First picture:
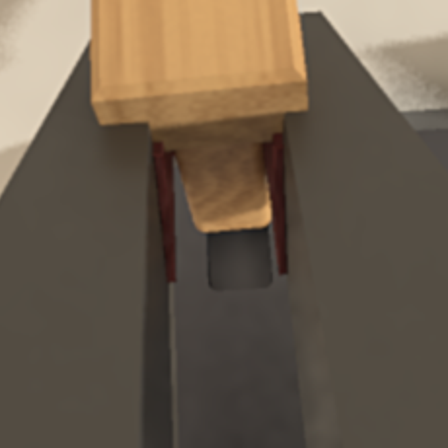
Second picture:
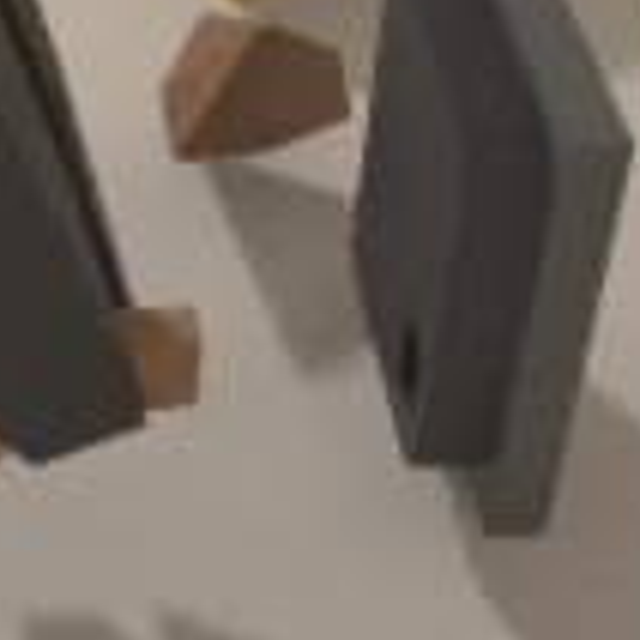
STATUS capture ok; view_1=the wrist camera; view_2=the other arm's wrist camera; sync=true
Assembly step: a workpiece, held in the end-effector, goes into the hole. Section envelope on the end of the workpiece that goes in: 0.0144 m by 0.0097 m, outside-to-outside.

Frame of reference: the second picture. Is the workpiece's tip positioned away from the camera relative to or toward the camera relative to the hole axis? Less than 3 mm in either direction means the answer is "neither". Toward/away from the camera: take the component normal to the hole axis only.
neither
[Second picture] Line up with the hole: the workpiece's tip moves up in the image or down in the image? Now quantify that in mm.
down, 2.3 mm
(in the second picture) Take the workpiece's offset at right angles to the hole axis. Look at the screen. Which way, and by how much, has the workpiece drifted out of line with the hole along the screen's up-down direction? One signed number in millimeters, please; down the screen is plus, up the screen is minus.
-2.3 mm
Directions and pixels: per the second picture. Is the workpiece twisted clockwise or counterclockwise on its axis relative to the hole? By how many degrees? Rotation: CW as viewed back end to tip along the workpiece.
counterclockwise, 1°
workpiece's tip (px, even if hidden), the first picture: (229, 178)
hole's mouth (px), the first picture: (238, 243)
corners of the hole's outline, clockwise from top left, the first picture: (204, 201), (266, 197), (273, 287), (208, 291)
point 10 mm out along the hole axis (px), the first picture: (235, 221)
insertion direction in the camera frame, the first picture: [0.07, 0.52, 0.85]
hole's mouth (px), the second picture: (409, 363)
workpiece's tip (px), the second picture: (196, 355)
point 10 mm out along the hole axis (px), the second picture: (348, 365)
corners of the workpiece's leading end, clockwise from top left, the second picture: (193, 307), (201, 344), (198, 403), (190, 366)
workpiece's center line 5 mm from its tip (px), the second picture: (164, 357)
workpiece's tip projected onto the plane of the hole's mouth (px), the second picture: (412, 348)
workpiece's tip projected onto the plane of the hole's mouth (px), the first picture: (239, 264)
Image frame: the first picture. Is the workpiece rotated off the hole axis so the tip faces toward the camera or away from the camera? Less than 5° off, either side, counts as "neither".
neither
